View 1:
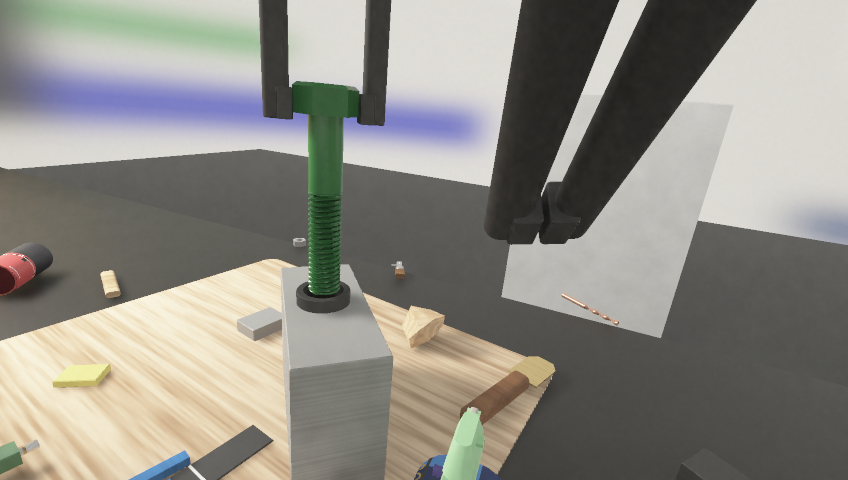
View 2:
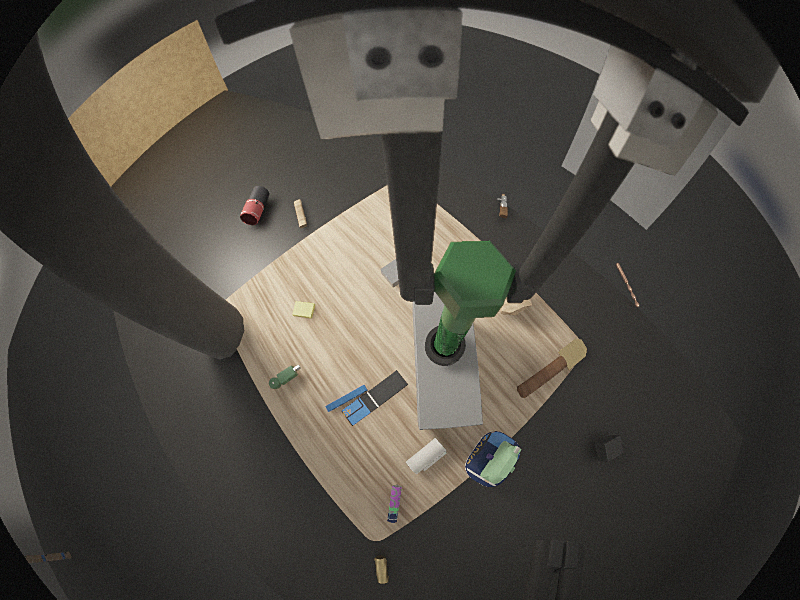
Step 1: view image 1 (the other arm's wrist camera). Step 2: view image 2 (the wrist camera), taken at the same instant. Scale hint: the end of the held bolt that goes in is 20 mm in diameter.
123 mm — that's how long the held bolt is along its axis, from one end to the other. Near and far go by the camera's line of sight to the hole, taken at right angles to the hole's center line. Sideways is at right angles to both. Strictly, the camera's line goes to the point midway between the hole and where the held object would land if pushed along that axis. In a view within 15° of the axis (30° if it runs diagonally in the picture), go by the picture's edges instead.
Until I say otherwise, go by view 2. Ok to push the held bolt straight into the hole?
Yes. It's lined up and straight, so slide it straight in.
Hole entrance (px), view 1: [323, 289]
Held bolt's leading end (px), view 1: [324, 289]
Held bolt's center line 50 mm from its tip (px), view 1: [325, 213]
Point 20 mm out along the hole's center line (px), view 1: [324, 260]
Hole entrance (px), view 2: [445, 344]
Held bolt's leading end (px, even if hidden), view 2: [446, 344]
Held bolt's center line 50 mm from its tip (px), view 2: [454, 324]
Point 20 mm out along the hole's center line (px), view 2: [448, 337]
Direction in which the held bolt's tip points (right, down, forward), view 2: [0.06, 0.39, 0.92]
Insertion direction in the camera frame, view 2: [0.06, 0.39, 0.92]
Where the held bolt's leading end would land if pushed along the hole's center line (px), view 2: [446, 344]
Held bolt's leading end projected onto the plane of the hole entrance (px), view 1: [324, 289]
